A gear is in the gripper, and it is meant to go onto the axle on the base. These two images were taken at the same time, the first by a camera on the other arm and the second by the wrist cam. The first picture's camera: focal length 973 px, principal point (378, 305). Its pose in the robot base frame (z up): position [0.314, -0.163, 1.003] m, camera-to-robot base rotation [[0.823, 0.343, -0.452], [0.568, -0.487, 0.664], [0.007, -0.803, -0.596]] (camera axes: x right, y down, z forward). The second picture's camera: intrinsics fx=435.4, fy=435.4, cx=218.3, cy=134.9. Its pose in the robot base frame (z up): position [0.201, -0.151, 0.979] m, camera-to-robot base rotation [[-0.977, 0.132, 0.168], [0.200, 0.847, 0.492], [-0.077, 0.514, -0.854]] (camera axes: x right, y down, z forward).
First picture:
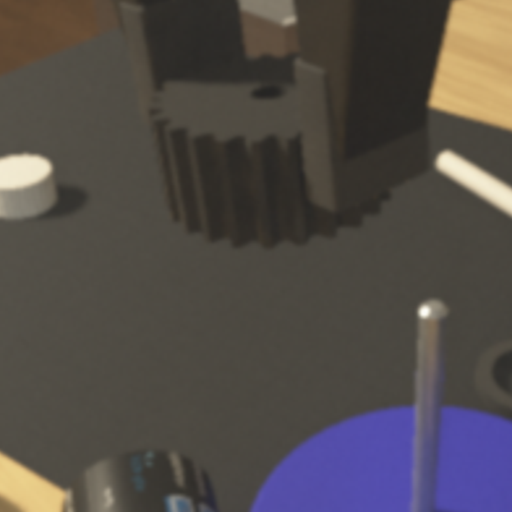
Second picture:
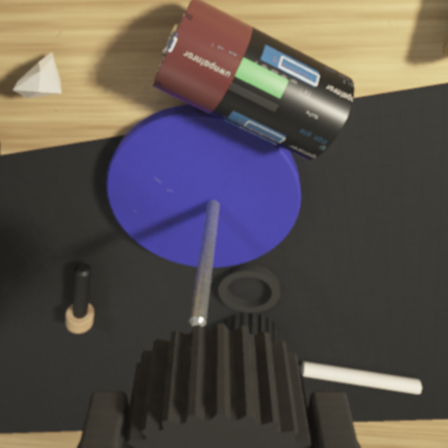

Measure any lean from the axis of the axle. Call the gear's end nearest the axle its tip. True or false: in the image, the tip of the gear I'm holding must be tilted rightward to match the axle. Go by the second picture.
True
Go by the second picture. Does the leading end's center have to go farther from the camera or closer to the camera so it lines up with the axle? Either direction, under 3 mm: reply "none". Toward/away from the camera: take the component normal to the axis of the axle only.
farther
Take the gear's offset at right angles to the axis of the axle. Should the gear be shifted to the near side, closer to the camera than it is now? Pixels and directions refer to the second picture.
No
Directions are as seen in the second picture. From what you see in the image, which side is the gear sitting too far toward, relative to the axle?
The right
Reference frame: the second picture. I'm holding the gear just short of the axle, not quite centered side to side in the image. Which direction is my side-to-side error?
Rightward.
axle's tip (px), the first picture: (434, 305)
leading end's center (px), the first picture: (280, 192)
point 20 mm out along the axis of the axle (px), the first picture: (438, 216)
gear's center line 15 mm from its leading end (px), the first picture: (270, 104)
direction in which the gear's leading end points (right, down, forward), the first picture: [0.05, 0.83, 0.55]
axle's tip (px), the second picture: (197, 324)
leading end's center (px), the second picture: (218, 375)
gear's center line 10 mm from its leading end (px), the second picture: (218, 424)
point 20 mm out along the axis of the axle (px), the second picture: (188, 388)
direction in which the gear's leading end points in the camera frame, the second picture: [0.00, -0.51, 0.86]
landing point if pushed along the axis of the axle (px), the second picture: (227, 264)
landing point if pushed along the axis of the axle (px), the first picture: (289, 346)
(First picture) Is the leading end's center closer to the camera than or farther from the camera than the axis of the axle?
closer
